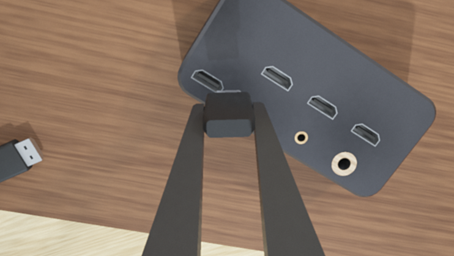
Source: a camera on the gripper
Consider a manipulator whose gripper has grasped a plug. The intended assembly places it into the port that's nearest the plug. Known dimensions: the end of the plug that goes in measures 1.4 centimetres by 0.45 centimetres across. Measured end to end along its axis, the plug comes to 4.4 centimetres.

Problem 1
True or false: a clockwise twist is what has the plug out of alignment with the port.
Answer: False
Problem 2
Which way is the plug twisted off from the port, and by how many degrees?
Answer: Counterclockwise, 34.1°
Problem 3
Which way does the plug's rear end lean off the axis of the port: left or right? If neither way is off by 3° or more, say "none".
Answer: none
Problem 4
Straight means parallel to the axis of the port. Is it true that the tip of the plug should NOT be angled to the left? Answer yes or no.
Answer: no
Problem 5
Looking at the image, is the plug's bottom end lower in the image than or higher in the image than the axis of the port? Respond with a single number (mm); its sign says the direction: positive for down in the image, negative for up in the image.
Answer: 4.2
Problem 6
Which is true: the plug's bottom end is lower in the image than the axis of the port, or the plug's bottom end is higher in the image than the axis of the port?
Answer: Lower
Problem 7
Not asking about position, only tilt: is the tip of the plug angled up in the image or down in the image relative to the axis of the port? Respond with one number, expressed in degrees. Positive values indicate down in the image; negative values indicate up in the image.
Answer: -1.2
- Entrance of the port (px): (208, 80)
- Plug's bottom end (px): (228, 95)
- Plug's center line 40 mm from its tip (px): (228, 125)
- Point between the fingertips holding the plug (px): (228, 107)
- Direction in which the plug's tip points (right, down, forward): [-0.03, -0.29, 0.96]
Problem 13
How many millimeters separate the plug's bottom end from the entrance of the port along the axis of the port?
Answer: Unclear from nearly end-on: roughly 1 to 21 mm. A side view would settle it.
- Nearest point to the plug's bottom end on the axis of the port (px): (208, 86)
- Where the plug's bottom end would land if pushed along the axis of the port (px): (227, 89)
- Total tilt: 2.1°
